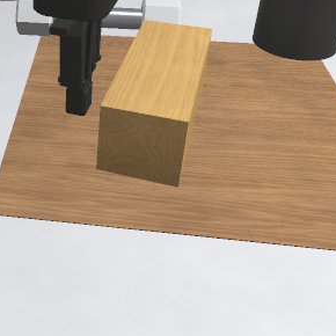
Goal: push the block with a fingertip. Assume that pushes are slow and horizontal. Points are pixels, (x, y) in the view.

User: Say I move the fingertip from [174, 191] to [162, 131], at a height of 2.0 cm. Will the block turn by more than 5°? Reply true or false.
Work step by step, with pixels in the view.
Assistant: In the view, it goes mostly up.
The center of mass is at [159, 93]. Projected to the push's height, it's at [157, 103].
The push's line passes through the center of mass.
Pushing up, through the center of mass, slides it with almost no turn.
Answer: false
